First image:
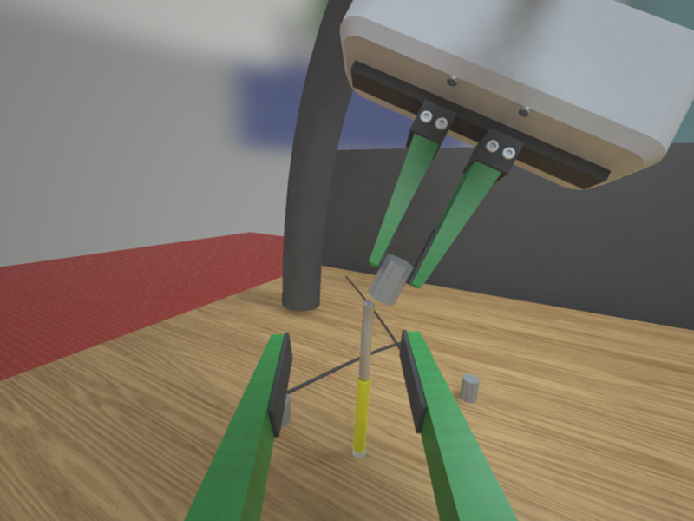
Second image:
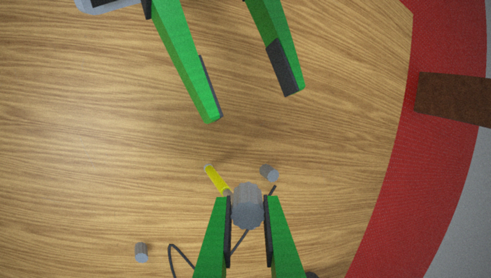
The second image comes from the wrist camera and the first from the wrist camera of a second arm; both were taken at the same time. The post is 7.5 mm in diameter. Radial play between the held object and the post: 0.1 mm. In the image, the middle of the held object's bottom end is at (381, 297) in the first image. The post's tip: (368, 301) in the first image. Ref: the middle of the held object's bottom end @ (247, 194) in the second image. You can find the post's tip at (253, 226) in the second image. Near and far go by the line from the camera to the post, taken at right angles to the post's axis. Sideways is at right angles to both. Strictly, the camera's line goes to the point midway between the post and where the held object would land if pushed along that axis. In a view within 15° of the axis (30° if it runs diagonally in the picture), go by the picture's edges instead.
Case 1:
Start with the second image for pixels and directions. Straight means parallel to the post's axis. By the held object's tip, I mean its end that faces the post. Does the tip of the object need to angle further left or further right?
Further left

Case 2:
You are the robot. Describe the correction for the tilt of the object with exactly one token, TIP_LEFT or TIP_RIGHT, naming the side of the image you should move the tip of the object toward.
TIP_LEFT

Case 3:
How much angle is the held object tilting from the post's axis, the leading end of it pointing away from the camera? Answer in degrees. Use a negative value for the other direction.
12.8

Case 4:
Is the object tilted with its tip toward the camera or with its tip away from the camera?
It's tilted 12.8° with its tip away from the camera.

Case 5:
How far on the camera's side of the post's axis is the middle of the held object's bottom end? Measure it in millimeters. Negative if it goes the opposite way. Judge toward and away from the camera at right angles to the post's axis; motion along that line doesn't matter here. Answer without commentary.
35.3

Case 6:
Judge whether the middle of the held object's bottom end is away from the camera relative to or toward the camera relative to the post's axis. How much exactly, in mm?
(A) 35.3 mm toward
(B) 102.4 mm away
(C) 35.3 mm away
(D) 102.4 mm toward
A

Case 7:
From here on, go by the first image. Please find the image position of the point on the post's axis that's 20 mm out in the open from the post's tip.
(370, 272)

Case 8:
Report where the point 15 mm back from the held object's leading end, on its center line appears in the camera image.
(394, 272)

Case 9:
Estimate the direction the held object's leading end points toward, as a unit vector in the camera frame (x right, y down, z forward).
[-0.41, 0.86, 0.30]

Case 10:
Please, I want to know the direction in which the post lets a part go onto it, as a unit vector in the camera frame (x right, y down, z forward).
[-0.04, 0.97, 0.23]

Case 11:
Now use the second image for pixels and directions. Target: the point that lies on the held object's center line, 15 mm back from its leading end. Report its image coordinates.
(247, 208)

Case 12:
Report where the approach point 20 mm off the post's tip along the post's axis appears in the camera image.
(266, 243)

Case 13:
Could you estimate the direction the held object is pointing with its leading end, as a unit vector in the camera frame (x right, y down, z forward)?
[-0.01, -0.23, 0.97]

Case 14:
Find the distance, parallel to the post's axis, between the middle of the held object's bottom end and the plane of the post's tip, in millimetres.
16.7 mm

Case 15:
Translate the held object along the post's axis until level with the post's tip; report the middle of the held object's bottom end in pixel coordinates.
(236, 183)

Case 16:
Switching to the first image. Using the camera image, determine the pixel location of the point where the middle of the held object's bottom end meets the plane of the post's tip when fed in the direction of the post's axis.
(379, 326)

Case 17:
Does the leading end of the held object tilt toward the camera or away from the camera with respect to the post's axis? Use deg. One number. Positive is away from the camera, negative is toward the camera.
3.1

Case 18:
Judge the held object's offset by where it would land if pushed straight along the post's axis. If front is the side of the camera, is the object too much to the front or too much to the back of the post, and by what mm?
Too much to the front, 35.9 mm.

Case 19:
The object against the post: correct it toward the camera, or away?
away
